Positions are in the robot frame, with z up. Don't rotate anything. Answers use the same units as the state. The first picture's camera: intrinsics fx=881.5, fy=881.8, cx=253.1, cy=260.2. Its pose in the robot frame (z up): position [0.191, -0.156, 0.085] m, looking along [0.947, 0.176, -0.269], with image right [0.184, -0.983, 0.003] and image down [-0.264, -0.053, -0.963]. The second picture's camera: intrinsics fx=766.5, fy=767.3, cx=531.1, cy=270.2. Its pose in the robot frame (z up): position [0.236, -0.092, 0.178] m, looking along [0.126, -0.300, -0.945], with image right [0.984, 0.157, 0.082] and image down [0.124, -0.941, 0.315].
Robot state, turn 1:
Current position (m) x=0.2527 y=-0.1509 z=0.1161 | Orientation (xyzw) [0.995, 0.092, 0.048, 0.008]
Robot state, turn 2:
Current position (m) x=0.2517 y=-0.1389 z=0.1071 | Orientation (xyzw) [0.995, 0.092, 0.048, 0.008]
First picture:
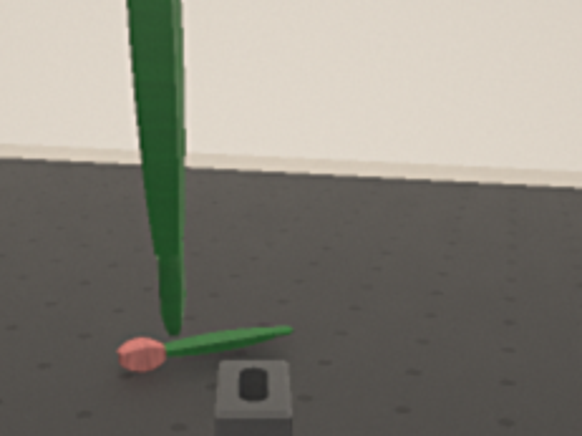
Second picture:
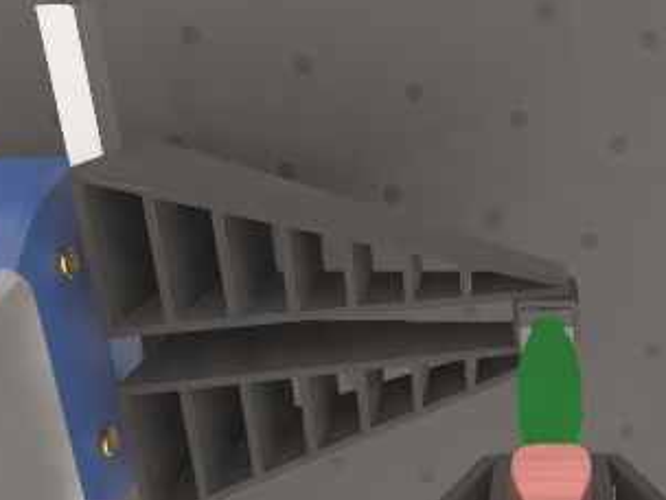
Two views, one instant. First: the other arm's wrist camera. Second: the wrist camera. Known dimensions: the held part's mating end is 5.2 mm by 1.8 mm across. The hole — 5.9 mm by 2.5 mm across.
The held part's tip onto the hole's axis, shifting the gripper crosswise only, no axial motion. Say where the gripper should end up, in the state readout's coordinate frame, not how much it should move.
x=0.2526 y=-0.1452 z=0.1071
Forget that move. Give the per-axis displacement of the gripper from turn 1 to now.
x=-0.0010 y=0.0120 z=-0.0090
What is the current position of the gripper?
x=0.2517 y=-0.1389 z=0.1071
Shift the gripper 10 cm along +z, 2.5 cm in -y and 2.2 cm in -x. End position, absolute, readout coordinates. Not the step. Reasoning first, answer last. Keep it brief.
Now at x=0.2517 y=-0.1389 z=0.1071
Move by x=-0.0220 y=-0.0250 z=0.1000
x: 0.2517 - 0.0220 = 0.2297
y: -0.1389 - 0.0250 = -0.1639
z: 0.1071 + 0.1000 = 0.2071
Answer: x=0.2297 y=-0.1639 z=0.2071
